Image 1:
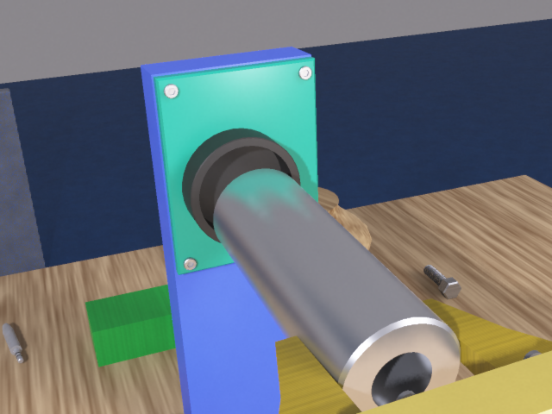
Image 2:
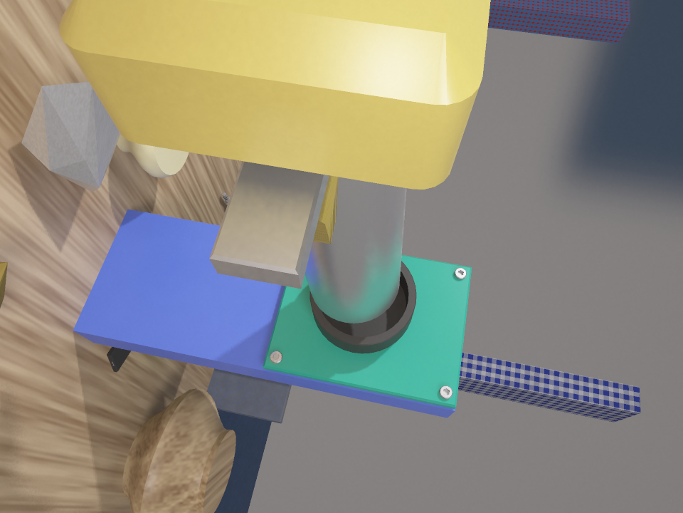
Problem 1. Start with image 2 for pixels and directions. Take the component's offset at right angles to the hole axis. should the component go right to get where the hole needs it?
yes
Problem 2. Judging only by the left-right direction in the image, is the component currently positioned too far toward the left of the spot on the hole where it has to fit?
Yes
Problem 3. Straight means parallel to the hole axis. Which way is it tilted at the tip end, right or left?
right
